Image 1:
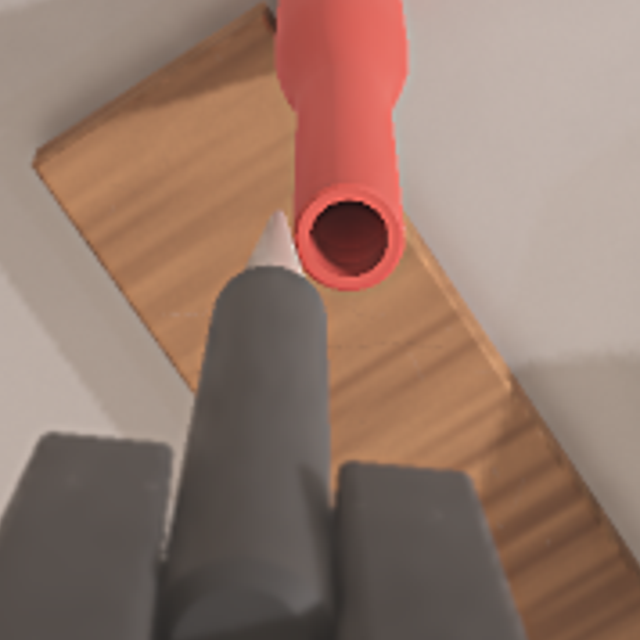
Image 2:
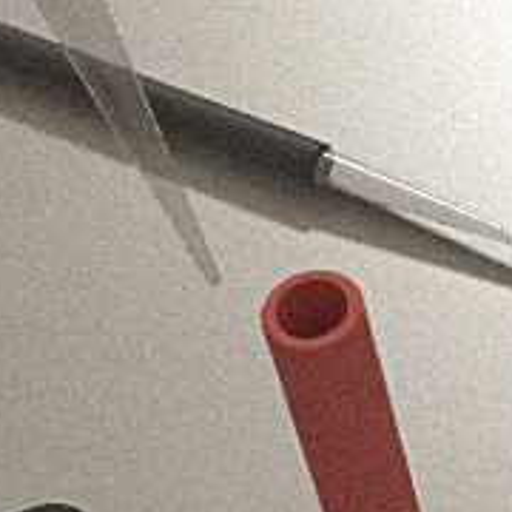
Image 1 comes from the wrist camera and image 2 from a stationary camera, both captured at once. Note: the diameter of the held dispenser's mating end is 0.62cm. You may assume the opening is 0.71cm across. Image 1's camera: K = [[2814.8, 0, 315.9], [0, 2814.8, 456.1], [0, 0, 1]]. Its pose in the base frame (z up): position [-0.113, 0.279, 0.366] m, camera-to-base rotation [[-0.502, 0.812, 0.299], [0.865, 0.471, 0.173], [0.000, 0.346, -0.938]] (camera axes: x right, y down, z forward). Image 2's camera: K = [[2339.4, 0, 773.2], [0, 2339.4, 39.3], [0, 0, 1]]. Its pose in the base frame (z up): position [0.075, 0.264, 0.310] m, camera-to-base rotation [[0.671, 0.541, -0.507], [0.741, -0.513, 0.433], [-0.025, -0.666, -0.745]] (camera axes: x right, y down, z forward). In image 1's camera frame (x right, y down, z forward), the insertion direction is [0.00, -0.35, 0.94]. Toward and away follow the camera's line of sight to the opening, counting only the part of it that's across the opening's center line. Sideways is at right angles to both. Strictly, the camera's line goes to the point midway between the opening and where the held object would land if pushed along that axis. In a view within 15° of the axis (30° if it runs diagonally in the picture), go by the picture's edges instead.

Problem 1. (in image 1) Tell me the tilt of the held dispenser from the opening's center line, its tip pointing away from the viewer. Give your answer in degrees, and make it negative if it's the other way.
7
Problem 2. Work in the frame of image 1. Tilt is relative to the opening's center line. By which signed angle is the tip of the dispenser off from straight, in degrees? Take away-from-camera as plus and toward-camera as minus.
+7°
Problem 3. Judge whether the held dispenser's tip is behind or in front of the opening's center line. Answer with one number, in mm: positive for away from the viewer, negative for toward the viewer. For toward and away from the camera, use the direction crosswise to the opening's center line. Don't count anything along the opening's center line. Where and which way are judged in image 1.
-4.9
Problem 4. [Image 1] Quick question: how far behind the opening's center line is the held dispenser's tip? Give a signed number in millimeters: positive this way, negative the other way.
-4.9
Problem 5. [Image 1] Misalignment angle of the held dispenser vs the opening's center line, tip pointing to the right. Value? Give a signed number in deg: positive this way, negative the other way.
0
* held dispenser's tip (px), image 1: (278, 217)
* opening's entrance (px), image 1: (348, 238)
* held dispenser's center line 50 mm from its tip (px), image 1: (269, 322)
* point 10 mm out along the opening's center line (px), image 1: (350, 270)
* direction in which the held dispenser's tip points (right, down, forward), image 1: [0.00, -0.22, 0.97]
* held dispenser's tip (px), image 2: (214, 281)
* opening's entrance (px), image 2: (311, 308)
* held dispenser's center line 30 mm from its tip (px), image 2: (100, 58)
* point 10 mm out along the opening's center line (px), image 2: (293, 246)
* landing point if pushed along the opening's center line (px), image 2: (237, 347)
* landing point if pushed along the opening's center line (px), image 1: (279, 185)
